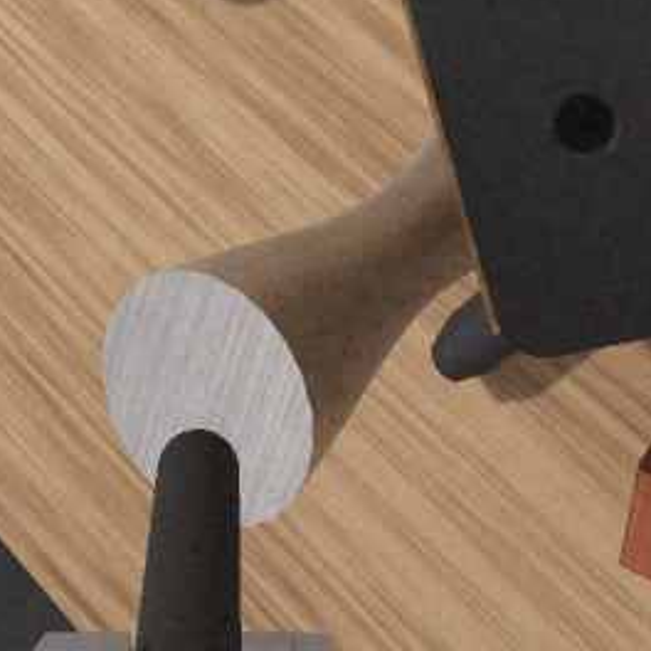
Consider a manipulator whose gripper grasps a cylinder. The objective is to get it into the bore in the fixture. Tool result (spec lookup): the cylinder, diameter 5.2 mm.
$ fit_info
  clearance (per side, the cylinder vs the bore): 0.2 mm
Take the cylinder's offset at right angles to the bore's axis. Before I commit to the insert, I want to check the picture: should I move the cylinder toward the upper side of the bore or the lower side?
Move it toward the upper side in the picture.

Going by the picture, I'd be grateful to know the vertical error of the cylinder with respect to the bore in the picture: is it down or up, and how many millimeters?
Down, 11.8 mm

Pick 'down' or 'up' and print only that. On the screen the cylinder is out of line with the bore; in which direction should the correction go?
up

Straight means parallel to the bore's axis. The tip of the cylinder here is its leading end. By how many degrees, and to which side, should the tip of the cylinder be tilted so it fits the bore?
11° to the right

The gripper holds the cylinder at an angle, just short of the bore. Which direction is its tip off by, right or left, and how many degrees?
Left, 11 degrees

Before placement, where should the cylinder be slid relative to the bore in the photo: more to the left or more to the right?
It should be slid more to the right.

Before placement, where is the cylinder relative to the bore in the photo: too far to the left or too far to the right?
It's too far to the left.
